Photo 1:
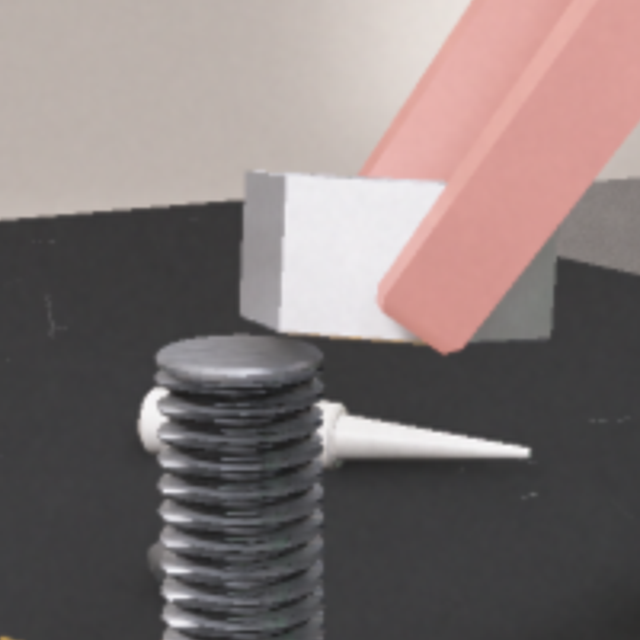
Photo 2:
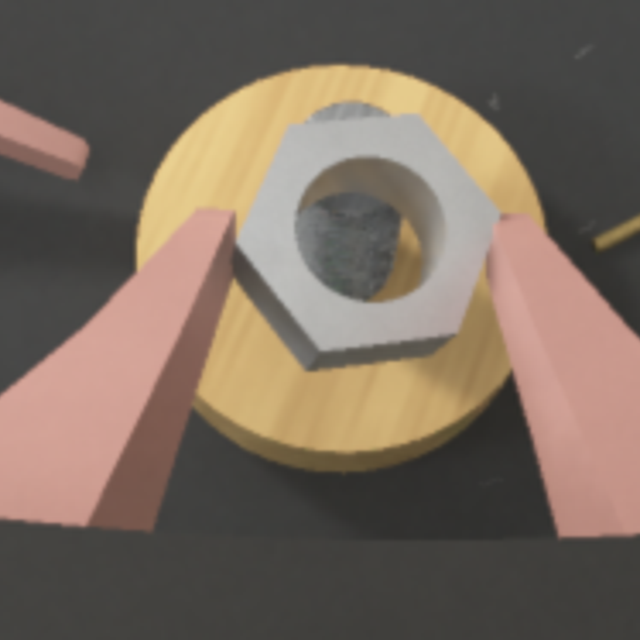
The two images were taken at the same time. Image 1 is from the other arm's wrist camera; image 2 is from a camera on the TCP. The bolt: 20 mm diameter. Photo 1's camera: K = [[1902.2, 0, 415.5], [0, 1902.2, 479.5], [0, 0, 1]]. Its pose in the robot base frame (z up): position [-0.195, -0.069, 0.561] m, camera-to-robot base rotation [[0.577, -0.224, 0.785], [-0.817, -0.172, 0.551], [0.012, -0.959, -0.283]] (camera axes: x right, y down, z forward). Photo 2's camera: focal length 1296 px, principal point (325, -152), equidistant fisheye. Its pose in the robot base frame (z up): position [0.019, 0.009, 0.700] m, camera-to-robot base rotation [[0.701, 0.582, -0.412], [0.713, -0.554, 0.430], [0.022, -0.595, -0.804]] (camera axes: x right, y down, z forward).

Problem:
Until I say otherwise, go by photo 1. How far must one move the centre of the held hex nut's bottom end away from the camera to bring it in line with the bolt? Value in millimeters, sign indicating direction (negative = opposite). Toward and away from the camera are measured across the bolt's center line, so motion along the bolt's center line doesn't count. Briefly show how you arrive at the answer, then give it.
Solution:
Photo 1: bottom at (392, 328), bolt at (239, 351)
Photo 2: bottom at (352, 259), bolt at (352, 155)
Let g be the gap along the axis, d the offset away from photo 1's camera, and s the offset to the right in photo 1
s ≈ 17.7 mm
In photo 1 it looks 2.5 mm out along the axis: 0.98 g + 0.22 d - 0.01 s = 2.5
In photo 2 it looks 1.6 mm across the axis (right is positive): 1.0 d - 0.02 s = 1.6
Solving: g = 2.3 mm, d = 2.0 mm
=> -2.0
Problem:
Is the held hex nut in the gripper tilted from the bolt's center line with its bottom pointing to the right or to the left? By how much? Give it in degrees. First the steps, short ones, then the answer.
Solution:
Bottom at (392, 328)
10 mm back along its center line: (397, 241)
If it were straight, that would be at (393, 242)
The difference has a component of 4.5 px to the right
At about 8.69 px/mm, that's 4.5 / 8.69 = 0.5 mm
Its top leans asin(0.5 / 10) = 3° that way, so its bottom points to the left
=> 3° left
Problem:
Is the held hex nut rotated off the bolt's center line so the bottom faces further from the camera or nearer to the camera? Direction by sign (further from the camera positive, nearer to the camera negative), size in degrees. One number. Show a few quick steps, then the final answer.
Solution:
If it were straight, the held hex nut would be seen about 78° from end-on
It's seen about 85° from end-on
Its top leans 85 - 78 = 7° further from the camera, so its bottom points nearer to the camera
=> -7
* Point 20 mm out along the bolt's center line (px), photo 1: (237, 177)
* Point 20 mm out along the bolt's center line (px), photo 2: (358, 100)
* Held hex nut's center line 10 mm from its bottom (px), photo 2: (363, 241)
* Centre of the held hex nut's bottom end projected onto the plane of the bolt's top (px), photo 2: (351, 264)
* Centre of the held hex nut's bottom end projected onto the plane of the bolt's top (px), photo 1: (392, 347)
